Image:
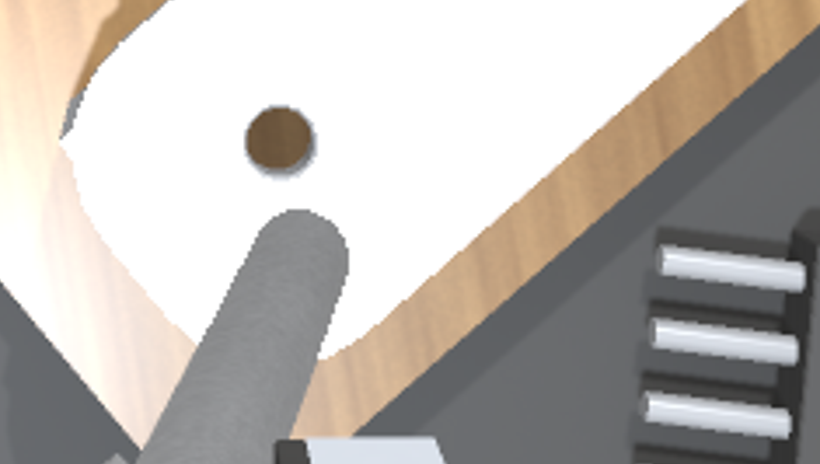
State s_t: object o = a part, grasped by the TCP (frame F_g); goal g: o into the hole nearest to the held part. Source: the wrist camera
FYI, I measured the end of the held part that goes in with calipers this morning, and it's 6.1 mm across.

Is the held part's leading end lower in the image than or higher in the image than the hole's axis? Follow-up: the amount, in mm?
2.6 mm higher
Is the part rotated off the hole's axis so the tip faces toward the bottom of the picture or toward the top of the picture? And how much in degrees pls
7° up
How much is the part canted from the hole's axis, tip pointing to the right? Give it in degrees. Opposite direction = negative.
+13
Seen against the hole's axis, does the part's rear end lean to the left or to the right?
left
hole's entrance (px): x=280, y=142
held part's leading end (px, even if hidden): x=302, y=255
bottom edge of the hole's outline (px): x=280, y=177
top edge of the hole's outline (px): x=280, y=108
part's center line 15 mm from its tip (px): x=261, y=346
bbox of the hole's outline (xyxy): [246, 108, 314, 177]
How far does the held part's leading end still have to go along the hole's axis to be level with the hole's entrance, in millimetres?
Can't tell exactly when looking along the axis: about 52 to 72 mm. A look from the side would settle it.
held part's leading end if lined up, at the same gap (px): x=356, y=297
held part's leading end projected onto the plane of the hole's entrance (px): x=245, y=114
